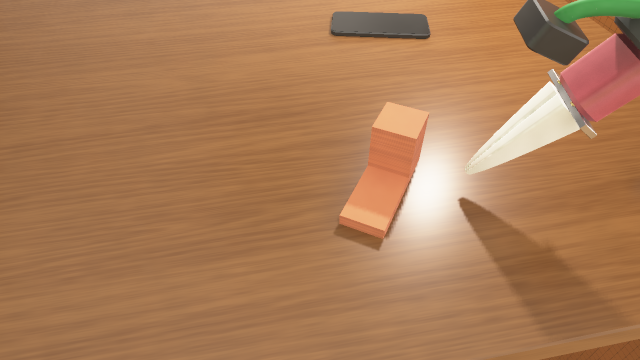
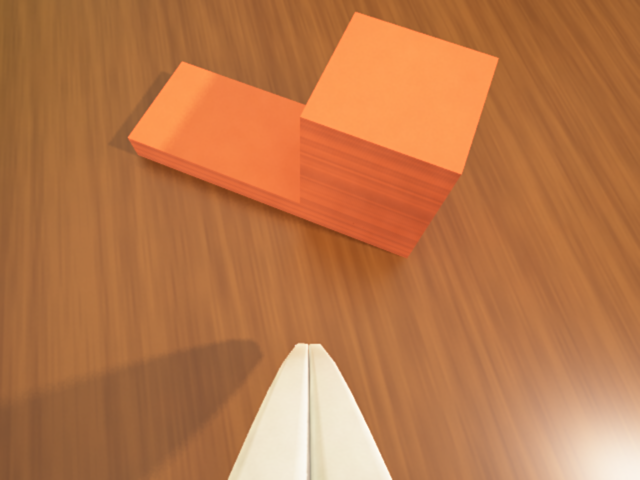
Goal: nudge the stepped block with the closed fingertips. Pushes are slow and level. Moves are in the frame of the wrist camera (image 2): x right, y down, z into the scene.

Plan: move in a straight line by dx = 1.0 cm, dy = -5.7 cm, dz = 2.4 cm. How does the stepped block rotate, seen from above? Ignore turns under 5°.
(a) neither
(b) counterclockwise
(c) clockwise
a

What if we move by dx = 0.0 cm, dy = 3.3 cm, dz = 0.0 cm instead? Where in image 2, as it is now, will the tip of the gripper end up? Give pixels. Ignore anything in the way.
(308, 452)
